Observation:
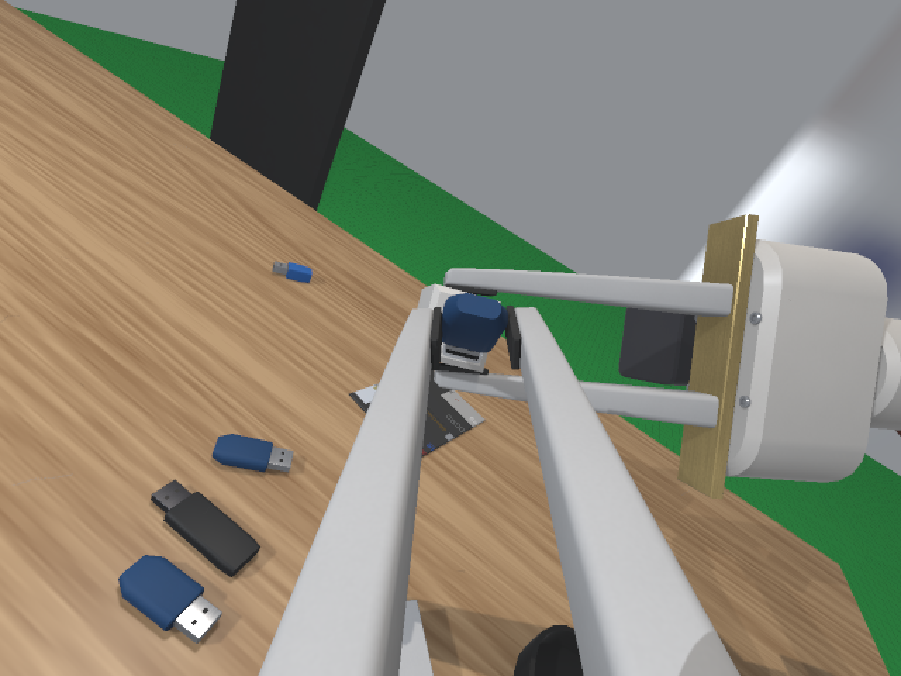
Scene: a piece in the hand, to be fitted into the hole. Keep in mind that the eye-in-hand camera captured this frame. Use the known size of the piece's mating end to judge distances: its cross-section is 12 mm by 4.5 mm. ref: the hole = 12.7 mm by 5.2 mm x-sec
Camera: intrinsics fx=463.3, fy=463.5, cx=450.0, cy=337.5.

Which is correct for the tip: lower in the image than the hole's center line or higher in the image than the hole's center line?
higher
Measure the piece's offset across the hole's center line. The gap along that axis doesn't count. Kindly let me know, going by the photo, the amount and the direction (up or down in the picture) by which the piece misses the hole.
Up, 2 mm
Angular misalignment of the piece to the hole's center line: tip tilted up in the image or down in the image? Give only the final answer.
down
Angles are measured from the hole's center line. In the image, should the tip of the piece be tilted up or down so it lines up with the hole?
up
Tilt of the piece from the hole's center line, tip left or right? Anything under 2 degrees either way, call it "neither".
right
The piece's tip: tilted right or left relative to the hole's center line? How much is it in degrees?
right, 5 degrees
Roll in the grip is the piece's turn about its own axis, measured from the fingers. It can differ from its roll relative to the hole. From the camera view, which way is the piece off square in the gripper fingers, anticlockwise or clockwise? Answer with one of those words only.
clockwise
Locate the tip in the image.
(462, 346)
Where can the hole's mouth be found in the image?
(463, 349)
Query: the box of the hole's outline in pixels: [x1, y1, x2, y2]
[445, 338, 481, 360]
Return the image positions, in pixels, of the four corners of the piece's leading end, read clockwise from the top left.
(447, 336), (480, 344), (478, 356), (444, 348)
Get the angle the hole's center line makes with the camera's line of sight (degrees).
13 degrees
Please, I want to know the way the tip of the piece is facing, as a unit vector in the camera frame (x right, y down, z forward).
[-0.08, 0.29, 0.95]
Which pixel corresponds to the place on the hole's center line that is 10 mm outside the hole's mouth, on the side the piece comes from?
(469, 352)
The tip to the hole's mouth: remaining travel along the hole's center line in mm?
Unclear when looking along the axis: about 1 to 19 mm. A look from the side would help.
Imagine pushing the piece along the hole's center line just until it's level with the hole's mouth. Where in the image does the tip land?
(458, 345)
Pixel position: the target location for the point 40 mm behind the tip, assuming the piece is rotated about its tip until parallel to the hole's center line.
(493, 358)
